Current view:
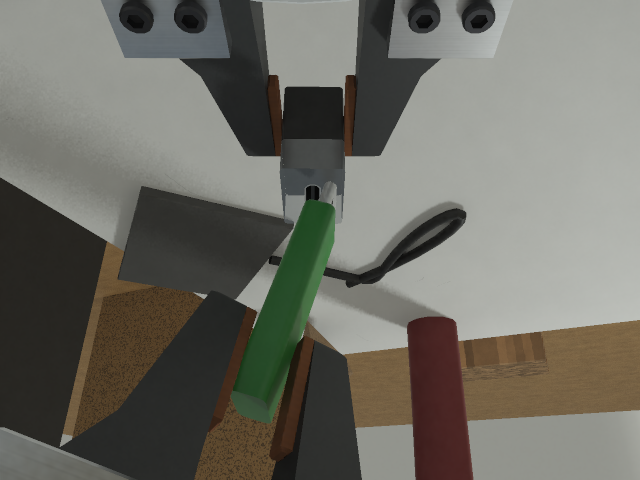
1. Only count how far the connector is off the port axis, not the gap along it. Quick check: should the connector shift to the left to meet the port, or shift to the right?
It should shift to the left.

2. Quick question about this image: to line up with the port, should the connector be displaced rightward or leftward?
It should be displaced leftward.

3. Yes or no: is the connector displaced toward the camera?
Yes

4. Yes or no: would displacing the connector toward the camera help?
No

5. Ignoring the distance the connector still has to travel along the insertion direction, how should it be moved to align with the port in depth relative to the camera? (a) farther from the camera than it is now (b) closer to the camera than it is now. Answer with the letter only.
a

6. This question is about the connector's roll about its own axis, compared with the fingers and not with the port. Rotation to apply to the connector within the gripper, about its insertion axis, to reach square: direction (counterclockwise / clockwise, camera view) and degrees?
clockwise, 27.0°

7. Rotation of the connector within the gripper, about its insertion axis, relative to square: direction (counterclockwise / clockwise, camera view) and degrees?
counterclockwise, 27.0°

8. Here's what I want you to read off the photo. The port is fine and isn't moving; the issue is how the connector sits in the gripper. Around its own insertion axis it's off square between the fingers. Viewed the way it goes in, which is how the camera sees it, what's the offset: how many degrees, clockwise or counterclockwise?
27.0 degrees counterclockwise

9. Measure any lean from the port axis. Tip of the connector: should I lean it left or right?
Left.

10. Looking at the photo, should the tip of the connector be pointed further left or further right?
It should be pointed further left.
